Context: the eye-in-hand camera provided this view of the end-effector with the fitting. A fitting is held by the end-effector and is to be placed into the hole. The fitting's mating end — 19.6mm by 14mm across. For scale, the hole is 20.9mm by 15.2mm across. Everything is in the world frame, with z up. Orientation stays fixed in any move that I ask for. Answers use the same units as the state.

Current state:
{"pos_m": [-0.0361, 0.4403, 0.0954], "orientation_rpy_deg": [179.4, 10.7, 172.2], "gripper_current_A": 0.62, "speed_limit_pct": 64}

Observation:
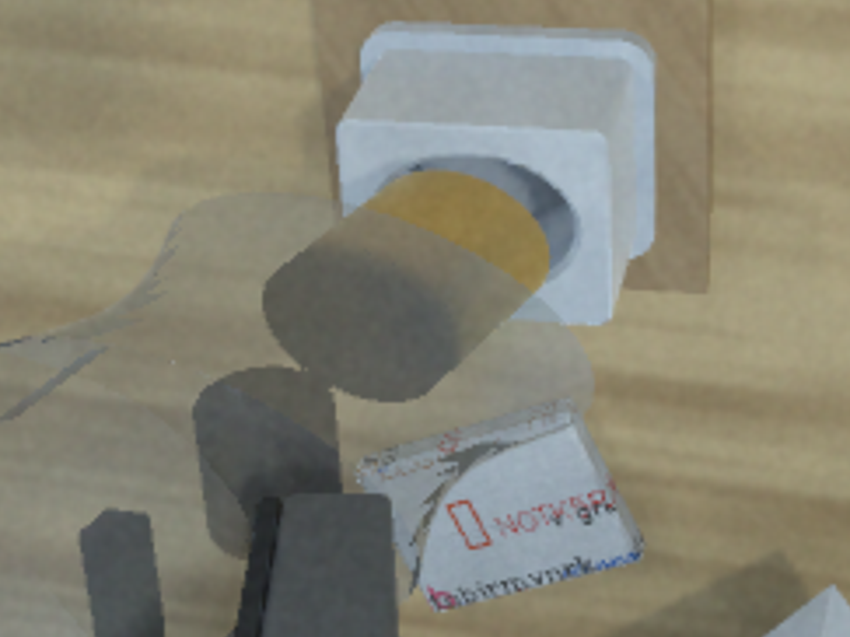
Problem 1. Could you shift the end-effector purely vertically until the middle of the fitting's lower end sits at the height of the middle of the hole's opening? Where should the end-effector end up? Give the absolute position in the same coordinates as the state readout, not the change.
[-0.0361, 0.4403, 0.0838]
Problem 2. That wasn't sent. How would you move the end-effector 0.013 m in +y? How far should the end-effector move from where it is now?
[0.0000, 0.0130, 0.0000]
